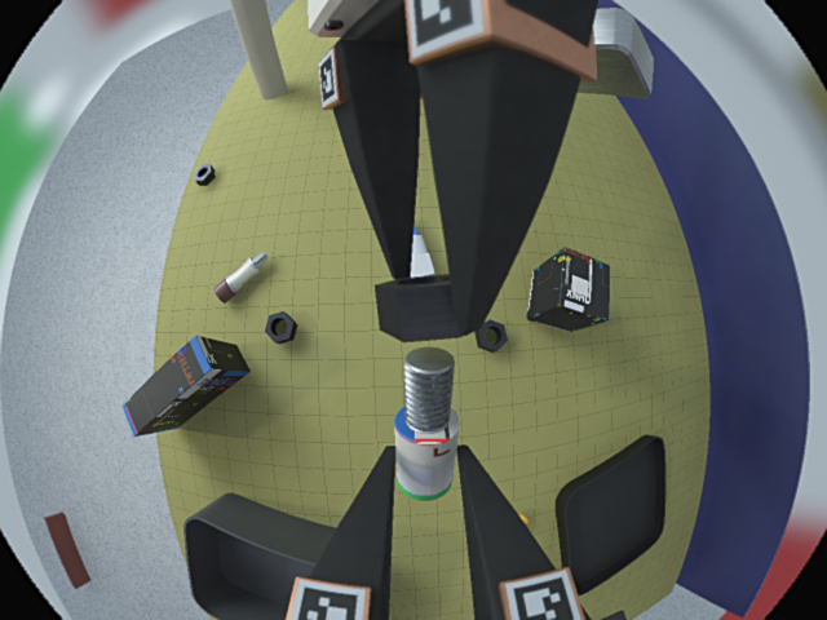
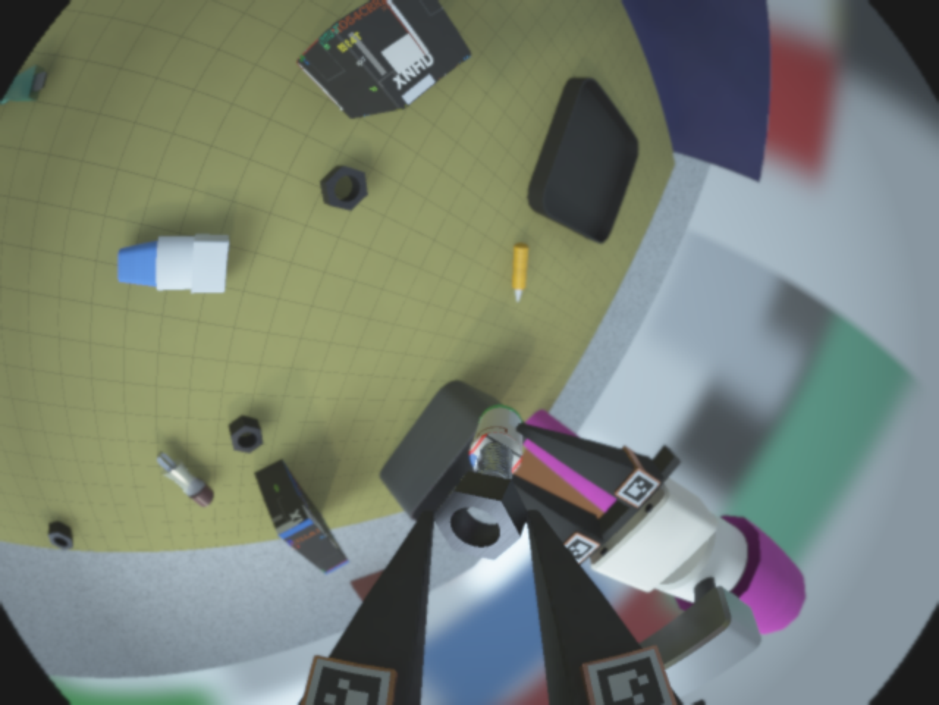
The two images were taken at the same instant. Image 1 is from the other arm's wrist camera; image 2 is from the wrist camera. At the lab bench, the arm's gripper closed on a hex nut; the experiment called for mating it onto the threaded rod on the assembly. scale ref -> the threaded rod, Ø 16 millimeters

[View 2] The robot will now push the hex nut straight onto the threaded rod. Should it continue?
No. Tilt the hex nut's rear end 11° to the right, pivoting on its leading end. Then slide it straight on.
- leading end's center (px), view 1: (430, 326)
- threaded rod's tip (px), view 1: (429, 358)
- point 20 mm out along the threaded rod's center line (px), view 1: (431, 295)
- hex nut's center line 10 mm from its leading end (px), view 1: (427, 292)
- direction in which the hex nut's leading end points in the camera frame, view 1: [0.09, 0.97, 0.21]
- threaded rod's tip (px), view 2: (490, 488)
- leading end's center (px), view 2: (487, 505)
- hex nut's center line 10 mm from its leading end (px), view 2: (478, 521)
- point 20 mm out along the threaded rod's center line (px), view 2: (483, 521)
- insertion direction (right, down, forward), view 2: [0.15, -0.18, 0.97]
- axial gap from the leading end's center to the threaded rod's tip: 10.6 mm
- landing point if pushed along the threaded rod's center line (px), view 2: (490, 488)
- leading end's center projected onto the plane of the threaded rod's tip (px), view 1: (429, 358)
